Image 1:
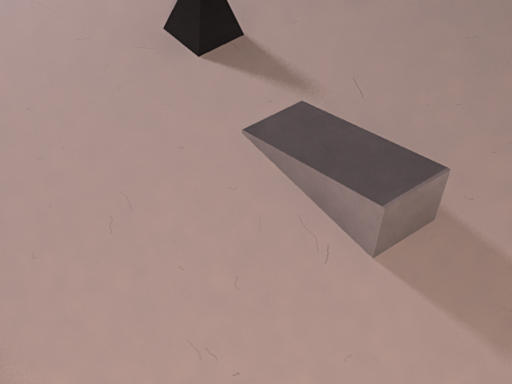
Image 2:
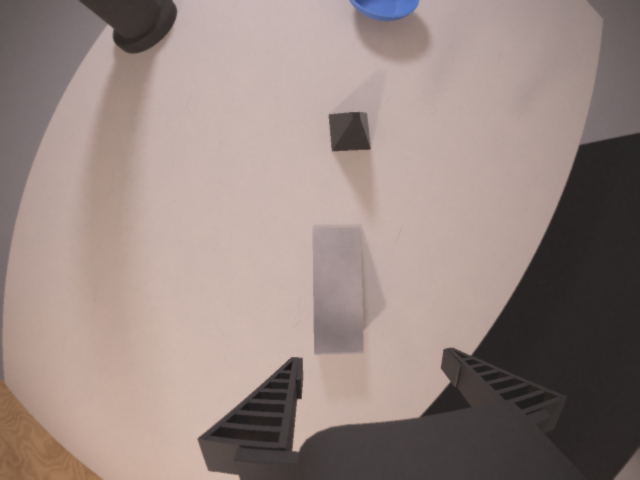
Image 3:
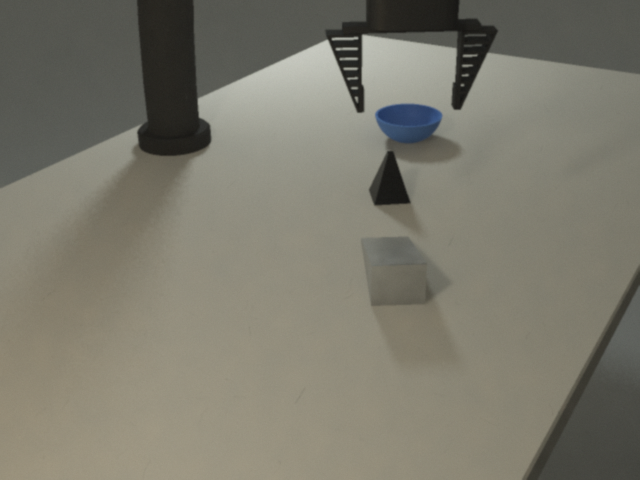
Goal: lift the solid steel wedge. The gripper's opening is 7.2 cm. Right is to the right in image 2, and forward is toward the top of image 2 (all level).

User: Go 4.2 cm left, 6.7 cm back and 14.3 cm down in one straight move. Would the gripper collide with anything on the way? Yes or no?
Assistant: Yes
